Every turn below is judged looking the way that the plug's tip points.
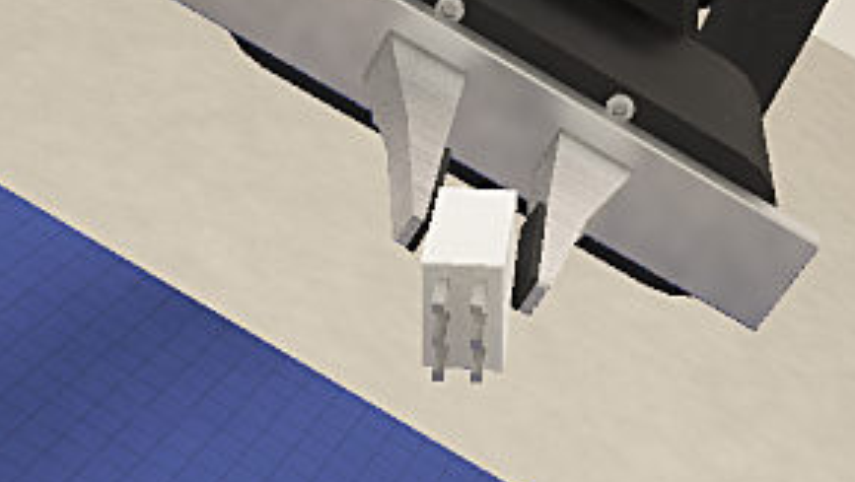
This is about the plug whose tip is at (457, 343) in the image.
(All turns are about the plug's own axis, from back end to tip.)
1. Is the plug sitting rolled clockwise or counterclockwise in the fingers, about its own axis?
clockwise

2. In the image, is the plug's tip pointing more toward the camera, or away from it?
toward
